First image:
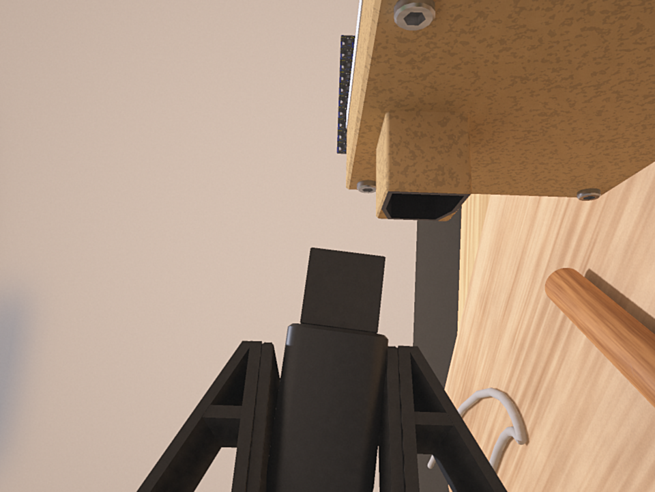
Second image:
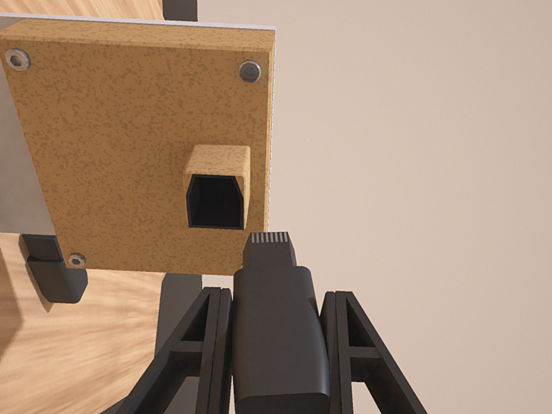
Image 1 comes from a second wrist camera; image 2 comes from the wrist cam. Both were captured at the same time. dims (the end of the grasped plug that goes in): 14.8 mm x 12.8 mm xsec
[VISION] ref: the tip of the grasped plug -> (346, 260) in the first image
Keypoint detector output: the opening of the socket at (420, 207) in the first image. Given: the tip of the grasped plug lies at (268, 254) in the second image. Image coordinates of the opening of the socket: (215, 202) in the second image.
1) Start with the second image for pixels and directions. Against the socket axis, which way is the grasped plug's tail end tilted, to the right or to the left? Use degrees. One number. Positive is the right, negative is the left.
+5.5

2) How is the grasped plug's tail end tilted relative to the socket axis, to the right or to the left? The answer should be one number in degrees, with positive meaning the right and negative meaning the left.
+5.5

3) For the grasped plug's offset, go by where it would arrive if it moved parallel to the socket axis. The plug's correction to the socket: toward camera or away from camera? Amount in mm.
Toward camera, 4.2 mm.

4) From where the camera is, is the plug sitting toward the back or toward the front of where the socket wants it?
back
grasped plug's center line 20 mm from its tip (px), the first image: (332, 372)
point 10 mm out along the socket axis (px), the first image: (421, 256)
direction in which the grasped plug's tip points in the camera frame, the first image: [0.13, -0.96, 0.24]
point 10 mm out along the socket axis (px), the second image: (209, 226)
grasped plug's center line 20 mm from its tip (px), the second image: (274, 318)
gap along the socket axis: 12.7 mm
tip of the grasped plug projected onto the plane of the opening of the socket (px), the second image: (270, 223)
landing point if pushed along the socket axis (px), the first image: (348, 194)
